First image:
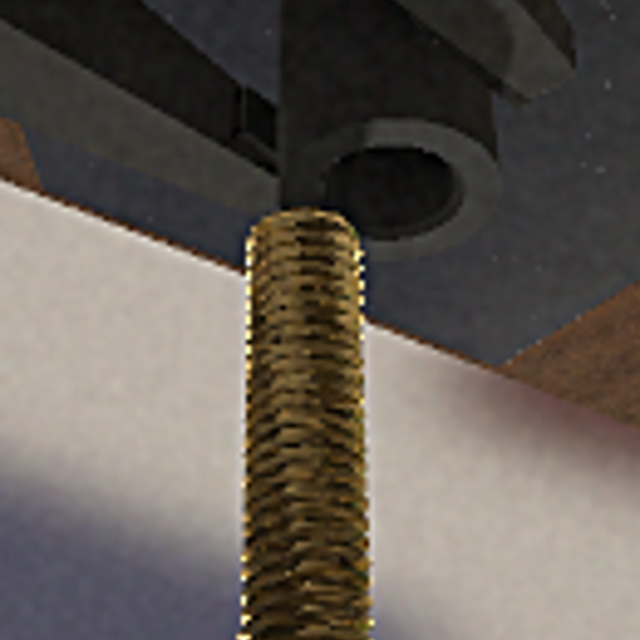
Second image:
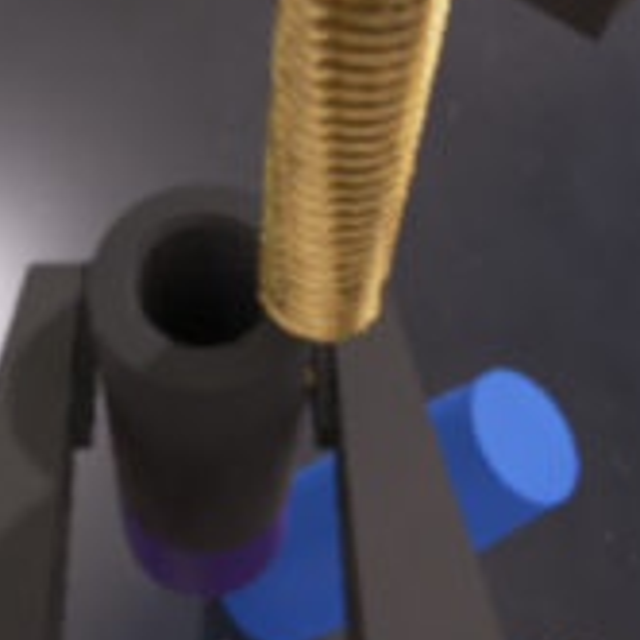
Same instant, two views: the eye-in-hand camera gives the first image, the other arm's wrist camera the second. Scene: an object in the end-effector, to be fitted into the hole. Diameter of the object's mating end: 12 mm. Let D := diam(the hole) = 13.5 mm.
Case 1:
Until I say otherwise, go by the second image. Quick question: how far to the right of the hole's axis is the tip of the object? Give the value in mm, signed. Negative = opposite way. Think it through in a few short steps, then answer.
Leading end at (319, 287), hole at (204, 279)
Gap along the axis ≈ 0.2 mm
Pushed straight in, it lands at (319, 288)
Its miss has a component of 115.9 px right
Scale that way ≈ 10.33 px/mm
Offset = 115.9 / 10.33 = 11.2 mm
Answer: 11.2
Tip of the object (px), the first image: (303, 239)
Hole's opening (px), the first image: (389, 195)
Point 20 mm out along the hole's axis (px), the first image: (397, 363)
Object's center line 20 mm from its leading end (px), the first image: (305, 403)
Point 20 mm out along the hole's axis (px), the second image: (203, 152)
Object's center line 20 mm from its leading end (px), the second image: (337, 160)
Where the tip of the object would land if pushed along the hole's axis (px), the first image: (303, 238)
